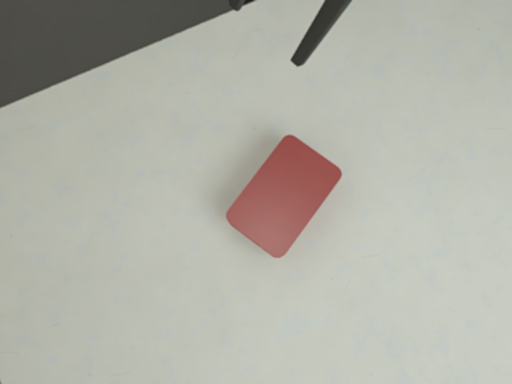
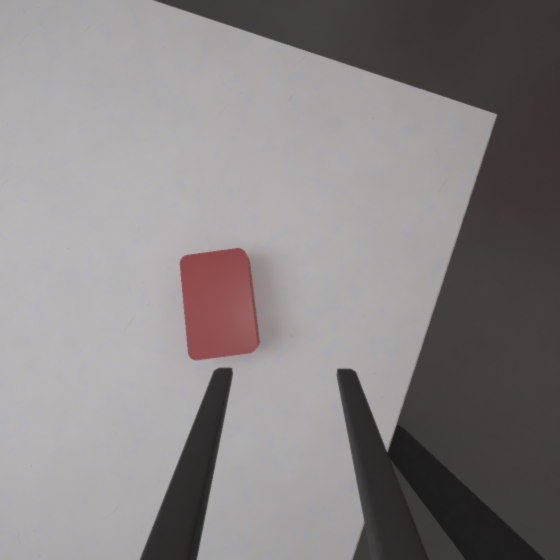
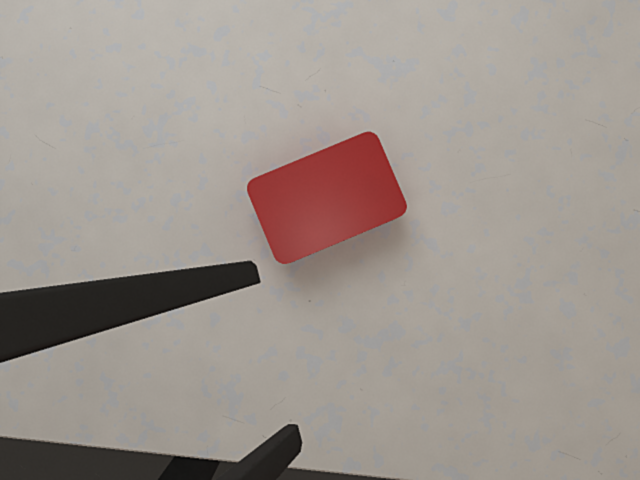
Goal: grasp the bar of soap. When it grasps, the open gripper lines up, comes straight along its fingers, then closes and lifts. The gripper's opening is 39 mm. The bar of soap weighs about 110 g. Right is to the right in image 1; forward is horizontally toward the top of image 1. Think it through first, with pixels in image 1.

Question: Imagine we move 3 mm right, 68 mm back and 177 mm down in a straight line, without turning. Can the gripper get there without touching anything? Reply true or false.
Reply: Path of the gripper's tip: (264, 34) to (265, 208)
Height above the table: 162 mm to -15 mm
After 145 mm, a finger hits the bar of soap at (284, 198).
Answer: false
